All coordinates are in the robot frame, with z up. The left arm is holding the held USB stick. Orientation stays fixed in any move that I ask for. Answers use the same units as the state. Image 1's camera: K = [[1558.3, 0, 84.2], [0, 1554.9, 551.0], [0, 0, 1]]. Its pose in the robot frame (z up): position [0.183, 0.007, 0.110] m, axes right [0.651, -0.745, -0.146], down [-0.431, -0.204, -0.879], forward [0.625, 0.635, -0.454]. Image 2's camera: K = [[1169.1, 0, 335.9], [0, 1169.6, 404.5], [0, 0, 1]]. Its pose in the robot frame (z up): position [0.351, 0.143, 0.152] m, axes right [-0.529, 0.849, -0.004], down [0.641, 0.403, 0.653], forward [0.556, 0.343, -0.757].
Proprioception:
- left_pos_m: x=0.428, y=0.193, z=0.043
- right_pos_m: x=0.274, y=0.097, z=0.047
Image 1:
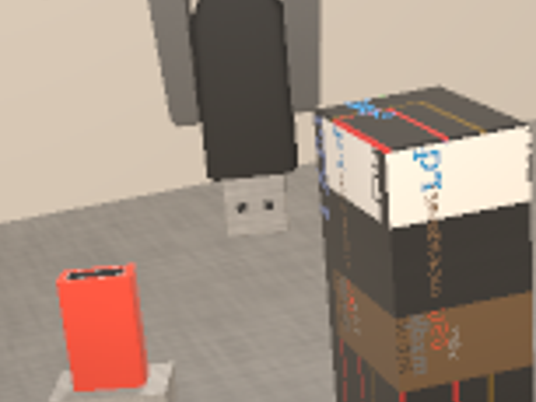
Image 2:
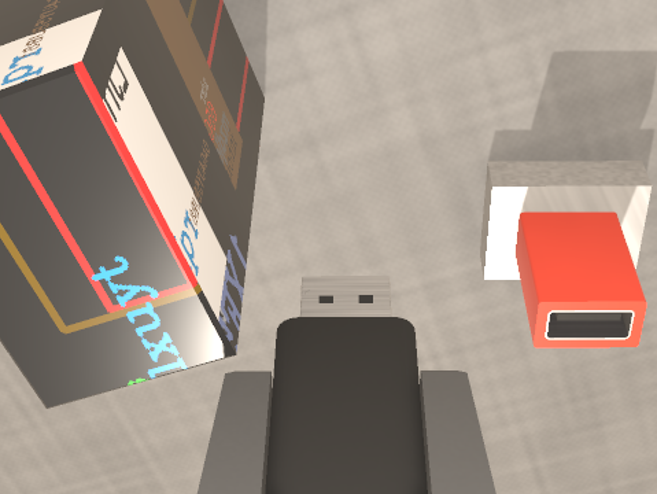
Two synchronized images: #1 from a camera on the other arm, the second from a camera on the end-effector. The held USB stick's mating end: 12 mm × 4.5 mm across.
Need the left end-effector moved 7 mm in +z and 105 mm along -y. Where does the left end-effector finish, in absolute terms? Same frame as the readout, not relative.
x=0.428, y=0.088, z=0.050
